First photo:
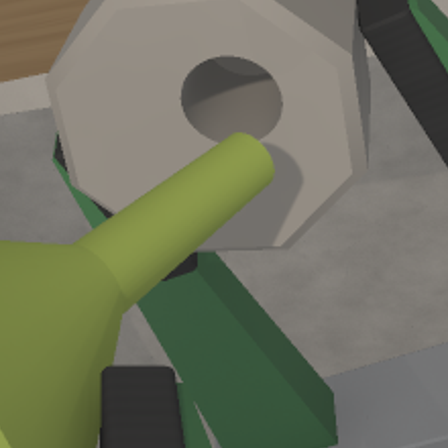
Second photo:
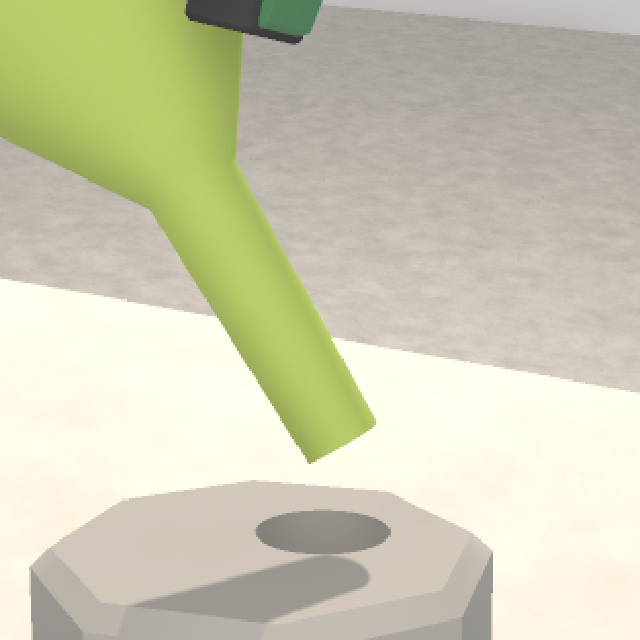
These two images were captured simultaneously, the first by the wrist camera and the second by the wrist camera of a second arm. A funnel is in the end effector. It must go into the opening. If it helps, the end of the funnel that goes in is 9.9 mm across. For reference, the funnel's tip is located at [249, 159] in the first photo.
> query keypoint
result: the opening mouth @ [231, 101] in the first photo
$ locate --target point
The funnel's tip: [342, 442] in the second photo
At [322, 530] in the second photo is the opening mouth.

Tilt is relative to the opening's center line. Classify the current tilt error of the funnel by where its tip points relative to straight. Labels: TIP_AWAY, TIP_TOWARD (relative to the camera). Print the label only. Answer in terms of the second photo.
TIP_TOWARD
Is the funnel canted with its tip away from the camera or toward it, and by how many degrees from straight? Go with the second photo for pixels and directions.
Tip toward the camera, 9.9°
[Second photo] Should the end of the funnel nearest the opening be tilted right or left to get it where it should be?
left
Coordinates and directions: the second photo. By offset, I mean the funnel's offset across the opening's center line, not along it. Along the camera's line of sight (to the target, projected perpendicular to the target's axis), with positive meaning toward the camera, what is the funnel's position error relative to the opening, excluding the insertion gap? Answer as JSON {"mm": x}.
{"mm": 3.9}
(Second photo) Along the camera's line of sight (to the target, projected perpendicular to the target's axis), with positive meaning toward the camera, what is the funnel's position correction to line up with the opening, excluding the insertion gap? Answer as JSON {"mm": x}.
{"mm": -3.9}
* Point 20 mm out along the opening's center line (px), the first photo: [211, 181]
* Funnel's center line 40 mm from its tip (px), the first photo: [26, 334]
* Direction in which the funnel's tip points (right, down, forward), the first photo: [0.71, -0.39, 0.59]
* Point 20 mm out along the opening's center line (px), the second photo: [320, 337]
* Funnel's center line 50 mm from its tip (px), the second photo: [92, 13]
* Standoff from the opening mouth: 10.2 mm
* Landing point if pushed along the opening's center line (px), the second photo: [343, 543]
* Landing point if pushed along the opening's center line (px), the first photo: [257, 120]
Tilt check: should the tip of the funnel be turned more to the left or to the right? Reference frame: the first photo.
left
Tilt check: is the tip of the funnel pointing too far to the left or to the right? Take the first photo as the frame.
right
